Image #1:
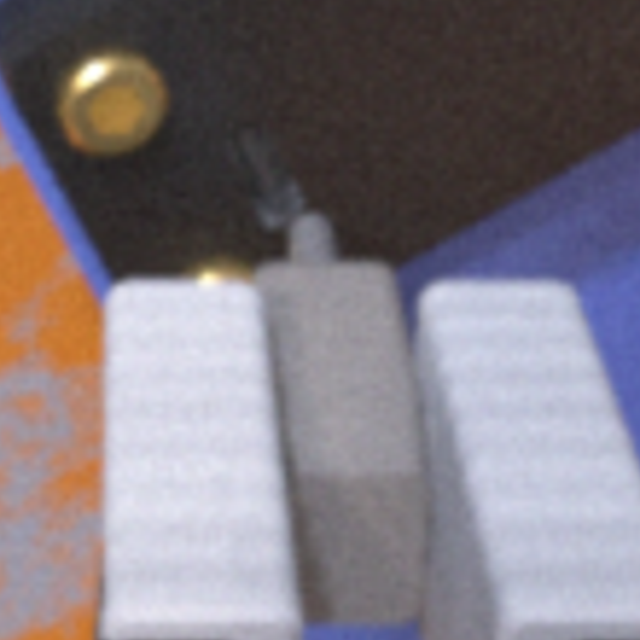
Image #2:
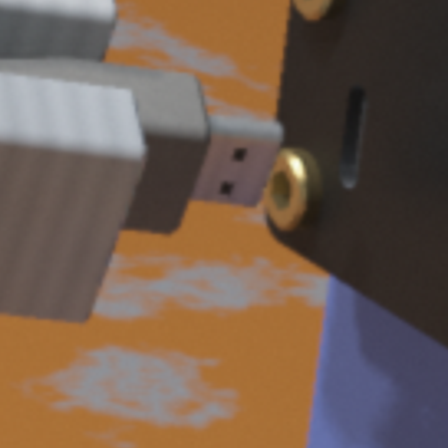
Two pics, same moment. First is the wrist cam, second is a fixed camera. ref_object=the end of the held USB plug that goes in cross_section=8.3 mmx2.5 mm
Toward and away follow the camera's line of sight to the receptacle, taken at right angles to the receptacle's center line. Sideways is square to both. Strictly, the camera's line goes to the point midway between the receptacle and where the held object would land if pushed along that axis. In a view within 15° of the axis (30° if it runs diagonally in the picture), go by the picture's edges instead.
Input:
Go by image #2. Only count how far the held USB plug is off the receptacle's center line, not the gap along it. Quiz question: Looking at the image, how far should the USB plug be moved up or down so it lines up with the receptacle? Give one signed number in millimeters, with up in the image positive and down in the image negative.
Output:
+2 mm
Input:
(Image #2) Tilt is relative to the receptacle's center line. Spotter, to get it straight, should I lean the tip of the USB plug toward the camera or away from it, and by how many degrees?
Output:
Away from the camera, 13°
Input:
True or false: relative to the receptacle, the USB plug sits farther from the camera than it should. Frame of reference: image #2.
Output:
True
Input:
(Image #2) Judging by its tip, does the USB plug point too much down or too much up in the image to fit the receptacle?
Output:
down
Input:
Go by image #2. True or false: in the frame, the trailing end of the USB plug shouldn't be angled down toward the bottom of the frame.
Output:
False
